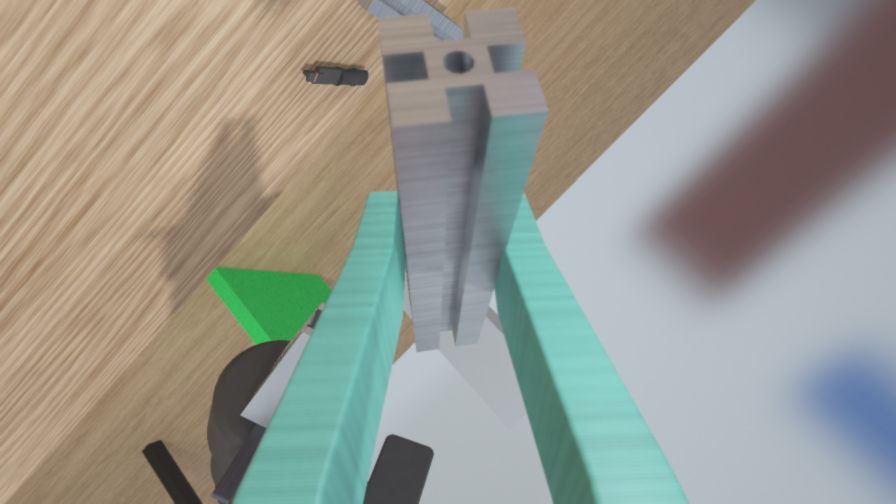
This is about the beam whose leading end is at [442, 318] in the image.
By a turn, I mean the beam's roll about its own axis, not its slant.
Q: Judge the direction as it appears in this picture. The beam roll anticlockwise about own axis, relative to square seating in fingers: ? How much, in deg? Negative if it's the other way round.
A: 7
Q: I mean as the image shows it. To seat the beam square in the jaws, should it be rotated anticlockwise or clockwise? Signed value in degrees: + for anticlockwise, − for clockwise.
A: -7
